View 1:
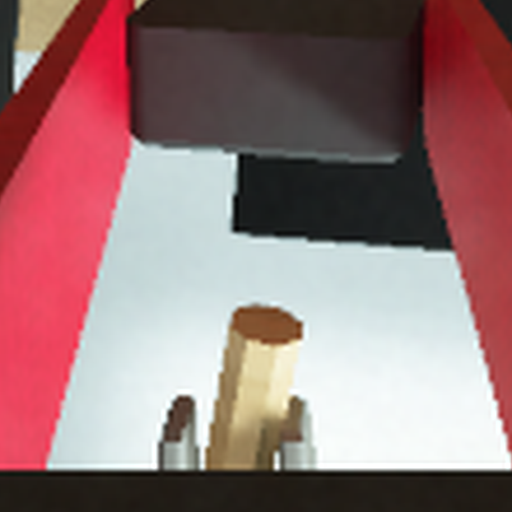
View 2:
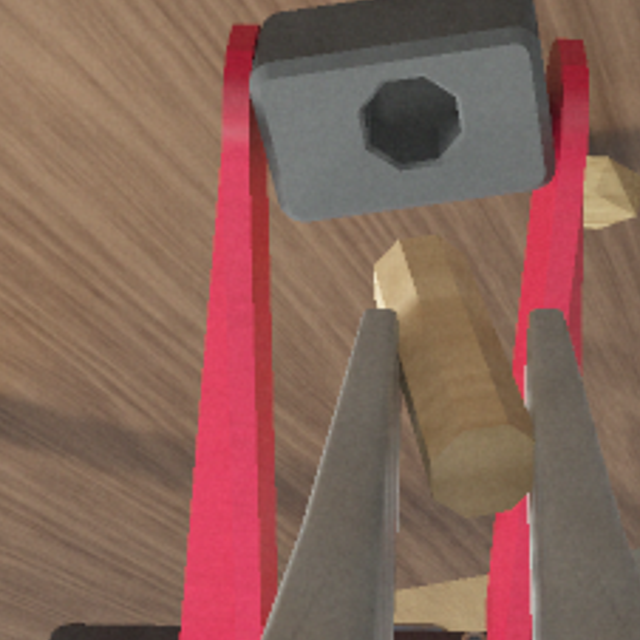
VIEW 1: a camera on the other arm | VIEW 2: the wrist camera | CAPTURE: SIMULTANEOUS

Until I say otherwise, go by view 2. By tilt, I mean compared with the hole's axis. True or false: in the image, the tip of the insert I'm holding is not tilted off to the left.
False

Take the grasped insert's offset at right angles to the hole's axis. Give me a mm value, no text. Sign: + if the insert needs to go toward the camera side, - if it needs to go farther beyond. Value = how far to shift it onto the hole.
4

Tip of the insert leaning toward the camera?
No

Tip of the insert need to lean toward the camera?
Yes

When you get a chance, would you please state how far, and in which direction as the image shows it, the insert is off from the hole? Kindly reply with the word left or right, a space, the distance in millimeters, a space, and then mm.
right 1 mm

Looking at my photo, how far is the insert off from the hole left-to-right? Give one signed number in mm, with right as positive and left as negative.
+1 mm

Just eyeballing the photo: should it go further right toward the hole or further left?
It should go further left.
